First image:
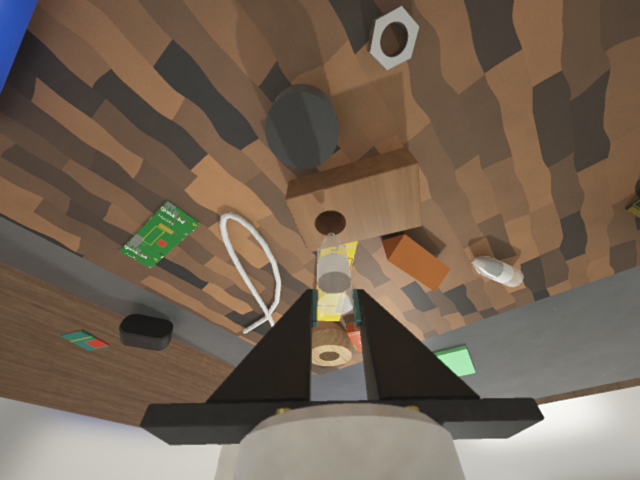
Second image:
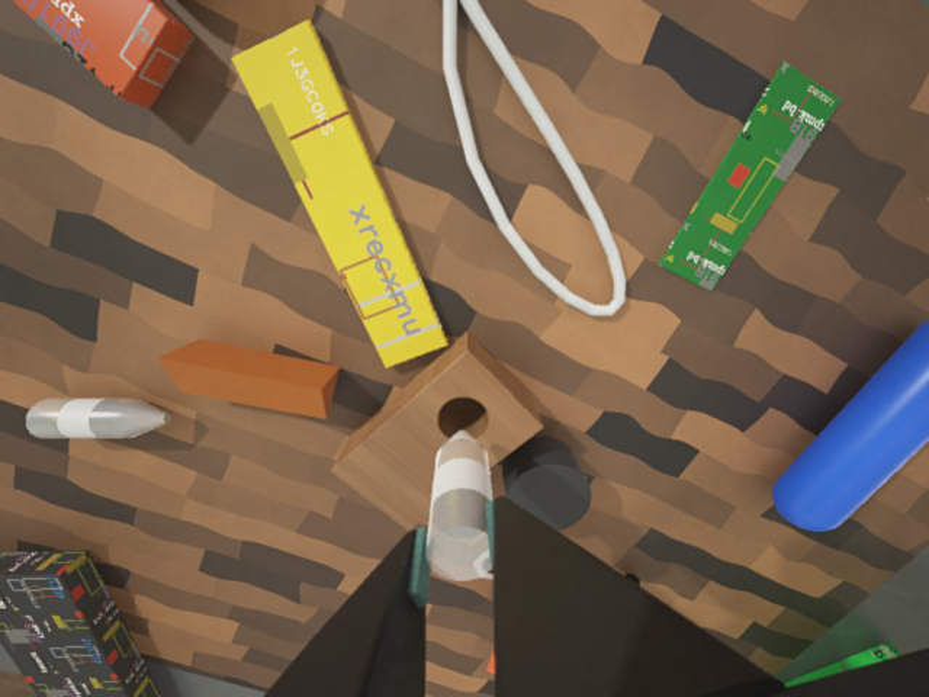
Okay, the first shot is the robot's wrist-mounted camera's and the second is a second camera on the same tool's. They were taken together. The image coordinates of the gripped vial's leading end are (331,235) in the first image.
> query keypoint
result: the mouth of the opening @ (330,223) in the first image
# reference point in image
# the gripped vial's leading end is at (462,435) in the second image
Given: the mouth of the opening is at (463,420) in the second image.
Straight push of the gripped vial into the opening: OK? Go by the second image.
Yes. It's lined up and straight, so guide it straight in.
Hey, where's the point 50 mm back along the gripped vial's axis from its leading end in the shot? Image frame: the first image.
(335,304)
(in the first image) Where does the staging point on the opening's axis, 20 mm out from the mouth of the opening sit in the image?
(331,244)
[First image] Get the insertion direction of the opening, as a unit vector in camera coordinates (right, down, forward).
[-0.02, -0.65, 0.76]
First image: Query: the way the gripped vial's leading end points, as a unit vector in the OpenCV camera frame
[-0.02, -0.65, 0.76]
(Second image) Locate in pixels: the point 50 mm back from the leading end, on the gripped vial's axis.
(461,554)
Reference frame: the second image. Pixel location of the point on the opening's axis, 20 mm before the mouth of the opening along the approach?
(462,450)
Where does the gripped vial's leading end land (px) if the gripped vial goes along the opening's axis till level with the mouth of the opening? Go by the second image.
(462,419)
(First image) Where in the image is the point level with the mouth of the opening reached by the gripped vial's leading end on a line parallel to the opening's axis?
(330,224)
